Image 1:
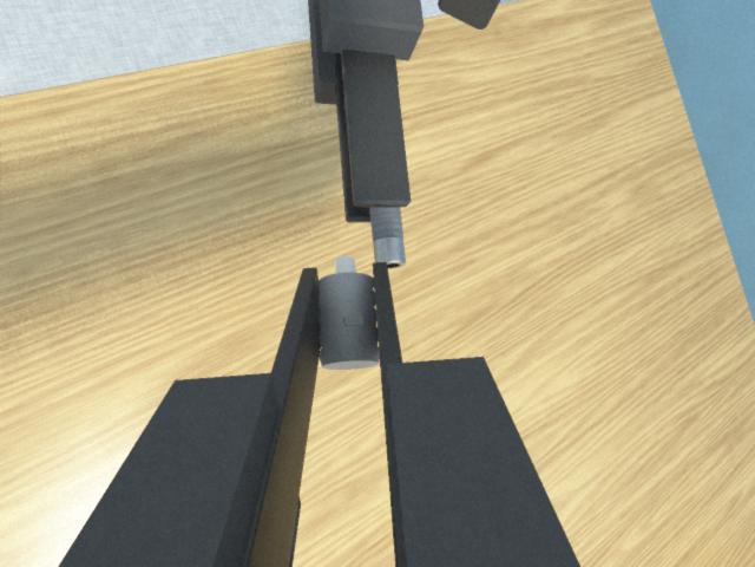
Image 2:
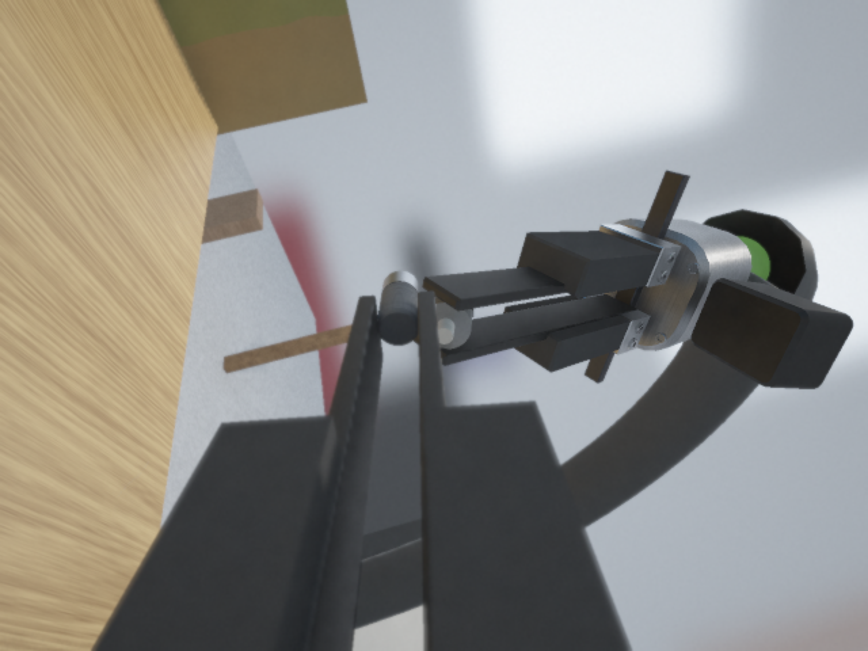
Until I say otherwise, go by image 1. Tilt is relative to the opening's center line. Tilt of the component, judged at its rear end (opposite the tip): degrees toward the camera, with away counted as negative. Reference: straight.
9°
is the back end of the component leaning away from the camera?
no
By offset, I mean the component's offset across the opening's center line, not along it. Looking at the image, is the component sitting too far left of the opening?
Yes
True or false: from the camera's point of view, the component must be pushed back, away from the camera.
True
